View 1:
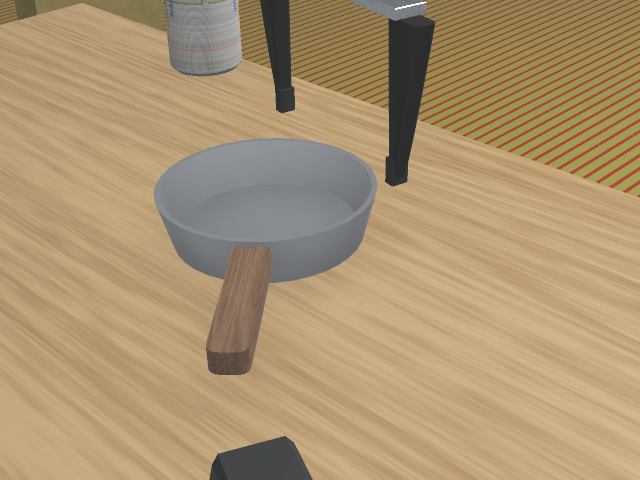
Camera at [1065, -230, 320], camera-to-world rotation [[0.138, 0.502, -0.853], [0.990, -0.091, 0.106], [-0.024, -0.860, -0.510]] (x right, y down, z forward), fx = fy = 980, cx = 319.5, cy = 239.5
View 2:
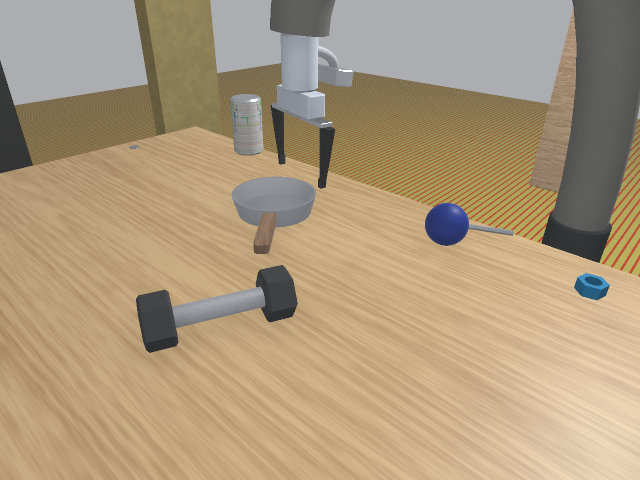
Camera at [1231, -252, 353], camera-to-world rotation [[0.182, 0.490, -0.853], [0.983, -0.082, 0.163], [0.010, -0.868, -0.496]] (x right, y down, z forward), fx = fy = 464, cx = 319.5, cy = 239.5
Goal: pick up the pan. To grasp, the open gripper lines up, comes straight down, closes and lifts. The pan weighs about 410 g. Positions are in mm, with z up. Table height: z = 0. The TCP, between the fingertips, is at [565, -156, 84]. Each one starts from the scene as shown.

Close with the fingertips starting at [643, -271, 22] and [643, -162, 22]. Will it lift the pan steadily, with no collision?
No.

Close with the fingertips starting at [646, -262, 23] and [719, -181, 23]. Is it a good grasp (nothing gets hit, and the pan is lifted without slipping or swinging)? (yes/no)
no

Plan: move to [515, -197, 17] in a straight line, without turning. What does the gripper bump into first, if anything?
The pan
